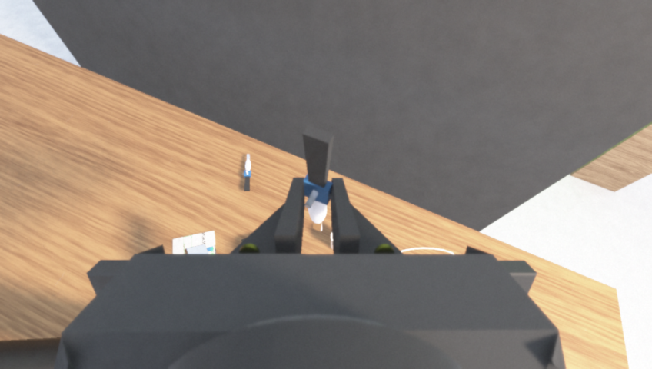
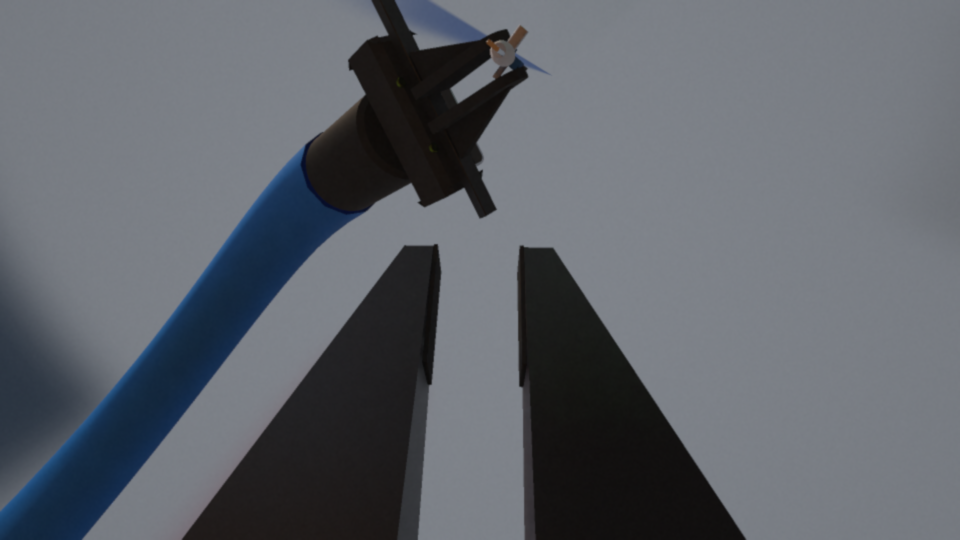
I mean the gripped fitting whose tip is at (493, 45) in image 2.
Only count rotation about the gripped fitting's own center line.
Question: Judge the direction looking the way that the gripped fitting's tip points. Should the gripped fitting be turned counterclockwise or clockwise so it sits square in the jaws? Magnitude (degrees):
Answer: Counterclockwise, 25°
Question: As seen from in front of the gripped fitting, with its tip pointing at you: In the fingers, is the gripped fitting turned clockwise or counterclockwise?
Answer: Counterclockwise
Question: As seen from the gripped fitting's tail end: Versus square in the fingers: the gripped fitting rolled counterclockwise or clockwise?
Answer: Clockwise
